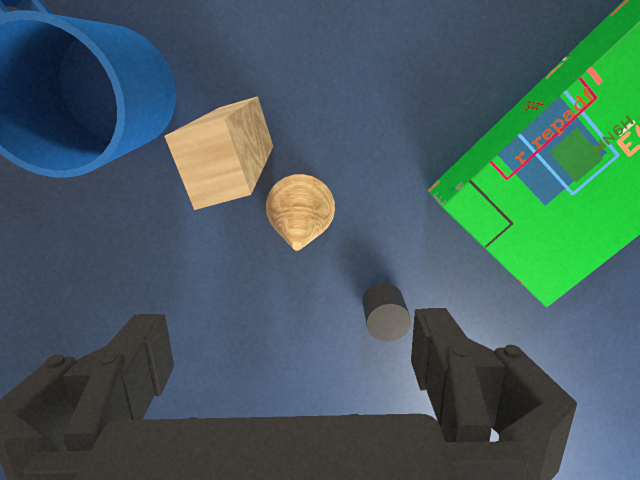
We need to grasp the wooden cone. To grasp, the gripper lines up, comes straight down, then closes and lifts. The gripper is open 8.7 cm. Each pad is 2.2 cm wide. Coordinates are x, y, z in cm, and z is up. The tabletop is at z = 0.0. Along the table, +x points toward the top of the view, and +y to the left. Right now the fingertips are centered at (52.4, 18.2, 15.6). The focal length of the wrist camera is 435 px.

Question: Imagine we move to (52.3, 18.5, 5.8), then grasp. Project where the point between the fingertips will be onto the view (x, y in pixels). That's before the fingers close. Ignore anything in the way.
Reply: (295, 236)

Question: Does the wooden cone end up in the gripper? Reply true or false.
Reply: true

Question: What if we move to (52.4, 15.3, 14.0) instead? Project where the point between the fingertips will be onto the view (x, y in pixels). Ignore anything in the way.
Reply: (369, 313)

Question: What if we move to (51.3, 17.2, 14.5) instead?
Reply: (319, 343)
